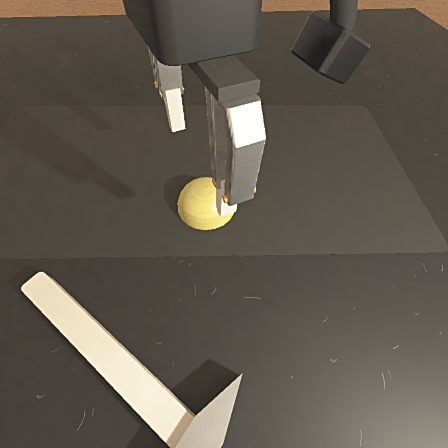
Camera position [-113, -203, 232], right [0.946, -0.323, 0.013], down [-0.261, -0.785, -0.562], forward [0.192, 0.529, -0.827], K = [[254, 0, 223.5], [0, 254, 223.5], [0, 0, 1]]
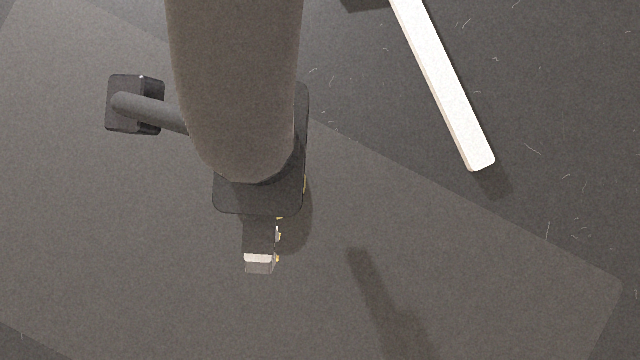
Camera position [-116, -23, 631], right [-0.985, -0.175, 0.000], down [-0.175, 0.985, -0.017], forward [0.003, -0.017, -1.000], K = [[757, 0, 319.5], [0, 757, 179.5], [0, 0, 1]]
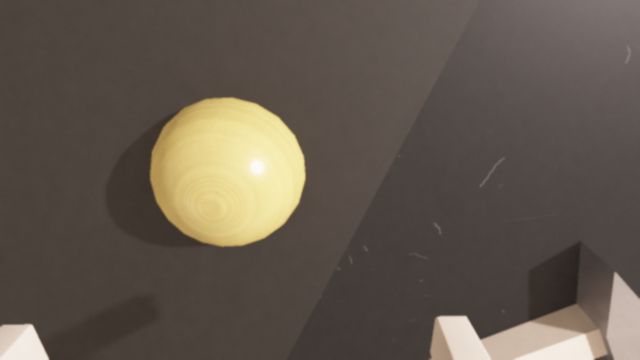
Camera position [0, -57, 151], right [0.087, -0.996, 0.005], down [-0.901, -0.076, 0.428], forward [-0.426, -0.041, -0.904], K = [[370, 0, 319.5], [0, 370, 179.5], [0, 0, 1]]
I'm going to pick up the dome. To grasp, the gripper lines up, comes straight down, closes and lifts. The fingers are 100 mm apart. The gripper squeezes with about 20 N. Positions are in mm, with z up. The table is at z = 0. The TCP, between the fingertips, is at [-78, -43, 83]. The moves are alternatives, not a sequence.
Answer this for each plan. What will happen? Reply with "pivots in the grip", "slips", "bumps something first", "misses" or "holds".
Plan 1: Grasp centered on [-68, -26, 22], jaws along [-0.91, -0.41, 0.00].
slips
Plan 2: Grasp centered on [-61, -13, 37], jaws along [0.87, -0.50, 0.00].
misses
